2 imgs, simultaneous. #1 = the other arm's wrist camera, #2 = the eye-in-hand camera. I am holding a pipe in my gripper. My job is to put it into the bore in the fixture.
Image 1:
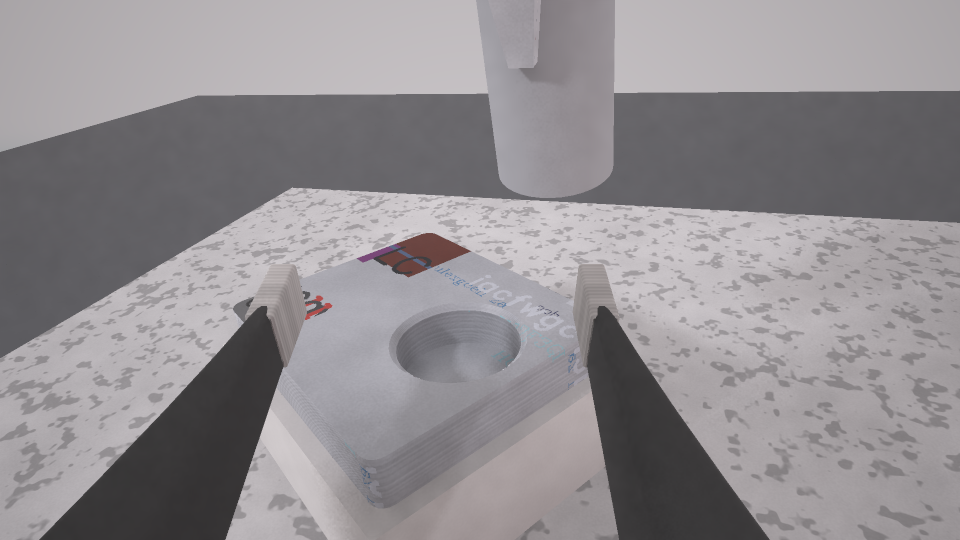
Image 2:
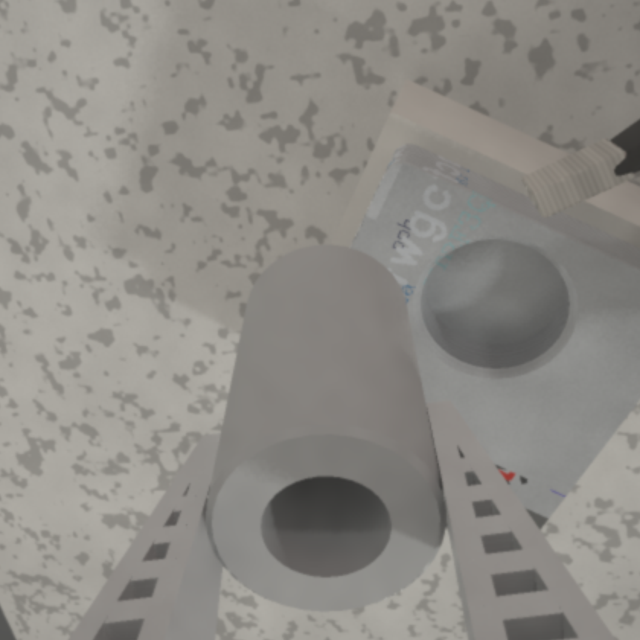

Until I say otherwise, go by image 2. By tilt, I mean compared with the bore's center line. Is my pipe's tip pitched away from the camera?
Yes.
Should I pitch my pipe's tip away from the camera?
No.
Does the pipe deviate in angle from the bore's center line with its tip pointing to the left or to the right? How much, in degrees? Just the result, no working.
left, 11°
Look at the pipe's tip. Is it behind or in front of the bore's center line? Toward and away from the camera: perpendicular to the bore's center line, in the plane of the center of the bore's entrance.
in front
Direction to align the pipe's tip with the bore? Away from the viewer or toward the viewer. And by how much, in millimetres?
away, 13.3 mm
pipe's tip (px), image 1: (555, 167)
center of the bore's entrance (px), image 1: (458, 338)
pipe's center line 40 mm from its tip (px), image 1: (547, 33)
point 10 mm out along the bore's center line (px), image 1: (455, 311)
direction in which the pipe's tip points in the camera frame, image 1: [0.14, 0.78, 0.62]
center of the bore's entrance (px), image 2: (493, 310)
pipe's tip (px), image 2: (326, 319)
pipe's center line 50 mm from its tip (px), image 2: (326, 464)
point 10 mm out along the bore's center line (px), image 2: (492, 328)
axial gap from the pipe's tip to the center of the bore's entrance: 45.4 mm
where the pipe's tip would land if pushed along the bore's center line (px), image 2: (360, 237)
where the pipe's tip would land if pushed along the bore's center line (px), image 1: (555, 294)
